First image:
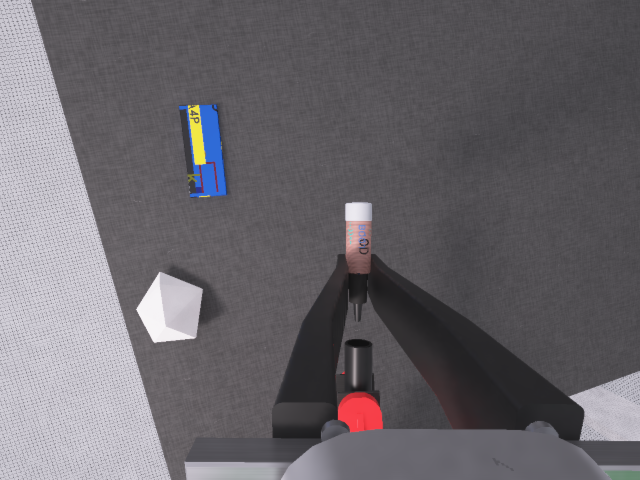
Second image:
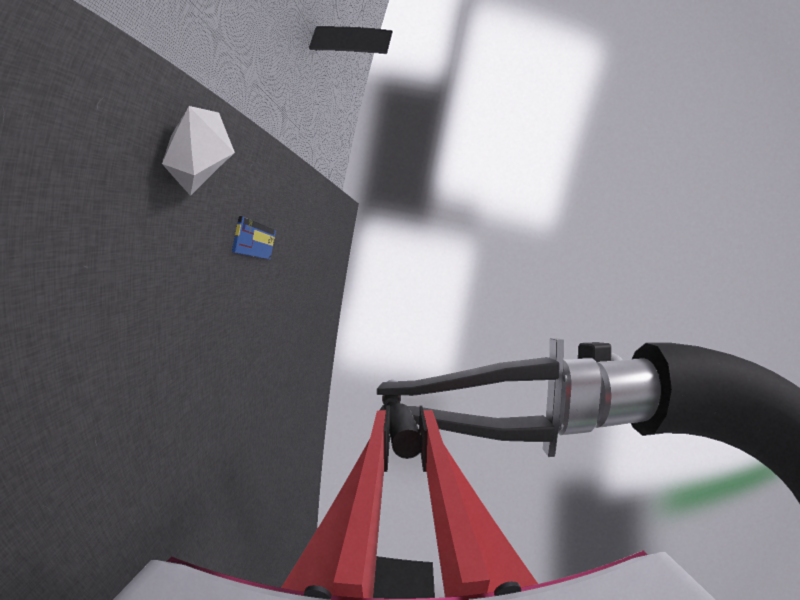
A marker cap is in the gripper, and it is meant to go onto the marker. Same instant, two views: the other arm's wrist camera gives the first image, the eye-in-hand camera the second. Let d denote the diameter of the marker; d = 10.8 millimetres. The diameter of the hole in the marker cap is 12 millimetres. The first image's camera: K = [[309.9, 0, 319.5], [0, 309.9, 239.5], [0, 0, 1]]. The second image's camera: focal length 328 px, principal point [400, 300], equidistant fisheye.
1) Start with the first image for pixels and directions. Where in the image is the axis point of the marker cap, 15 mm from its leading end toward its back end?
[358, 370]

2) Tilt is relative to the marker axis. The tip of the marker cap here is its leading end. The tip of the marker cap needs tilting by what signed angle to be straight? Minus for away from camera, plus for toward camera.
+5.0°

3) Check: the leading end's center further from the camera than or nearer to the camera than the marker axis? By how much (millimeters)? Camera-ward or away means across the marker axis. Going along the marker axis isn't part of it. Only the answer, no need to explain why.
6 mm nearer

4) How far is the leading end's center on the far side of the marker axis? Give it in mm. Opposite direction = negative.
-6

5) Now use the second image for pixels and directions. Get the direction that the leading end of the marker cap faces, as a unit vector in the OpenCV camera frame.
[-0.09, 0.05, 0.99]

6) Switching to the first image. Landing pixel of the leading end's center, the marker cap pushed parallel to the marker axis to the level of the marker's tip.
[358, 324]

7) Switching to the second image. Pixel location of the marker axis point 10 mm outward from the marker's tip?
[389, 414]

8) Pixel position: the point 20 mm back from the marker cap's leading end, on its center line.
[402, 425]

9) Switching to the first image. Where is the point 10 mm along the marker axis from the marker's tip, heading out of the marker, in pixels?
[357, 338]

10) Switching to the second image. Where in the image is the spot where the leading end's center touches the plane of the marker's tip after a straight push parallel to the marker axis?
[399, 409]

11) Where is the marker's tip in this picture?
[390, 410]

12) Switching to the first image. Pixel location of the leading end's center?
[358, 343]

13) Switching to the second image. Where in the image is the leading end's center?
[399, 414]

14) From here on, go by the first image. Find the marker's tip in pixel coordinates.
[357, 320]
